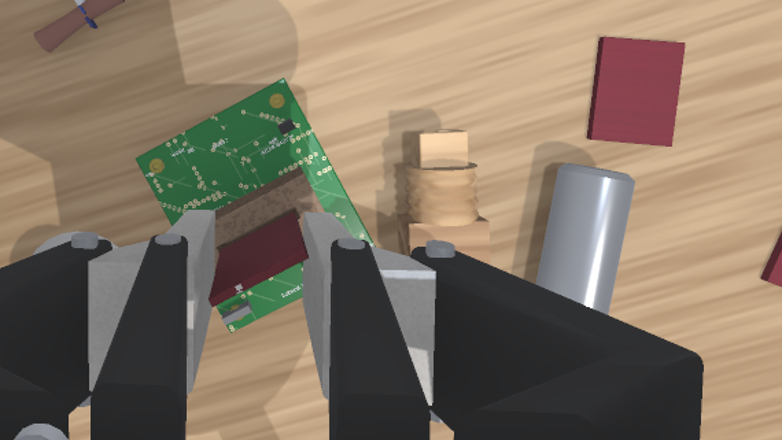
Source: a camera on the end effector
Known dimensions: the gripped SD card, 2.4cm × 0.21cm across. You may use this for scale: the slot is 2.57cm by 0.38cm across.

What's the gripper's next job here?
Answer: It's lined up and straight, so slide it straight in.
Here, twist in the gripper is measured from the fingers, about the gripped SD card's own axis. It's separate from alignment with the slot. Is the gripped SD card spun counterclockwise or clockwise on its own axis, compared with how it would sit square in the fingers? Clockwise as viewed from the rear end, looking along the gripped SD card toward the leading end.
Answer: counterclockwise
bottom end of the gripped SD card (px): x=258, y=233
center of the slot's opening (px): x=258, y=232
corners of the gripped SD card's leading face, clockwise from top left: x=220, y=249, x=293, y=211, x=297, y=217, x=224, y=255
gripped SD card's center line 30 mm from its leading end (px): x=258, y=275
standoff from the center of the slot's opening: 0.2 mm
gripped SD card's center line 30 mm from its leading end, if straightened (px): x=258, y=275
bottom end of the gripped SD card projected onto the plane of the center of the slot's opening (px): x=258, y=233
